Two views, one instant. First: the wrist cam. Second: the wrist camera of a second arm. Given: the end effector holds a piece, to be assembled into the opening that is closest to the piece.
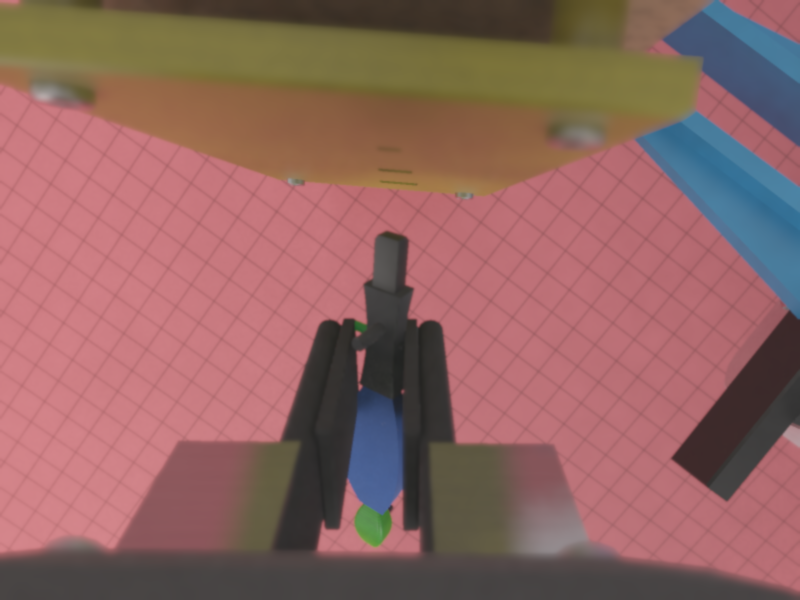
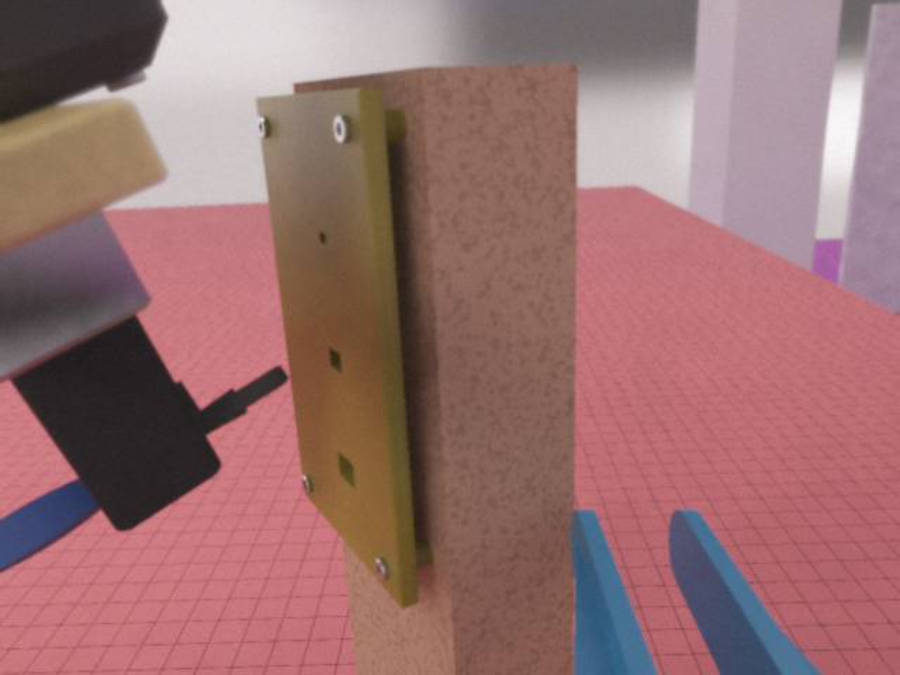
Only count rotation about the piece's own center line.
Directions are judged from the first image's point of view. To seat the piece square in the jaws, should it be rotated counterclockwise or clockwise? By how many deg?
Counterclockwise, 32°
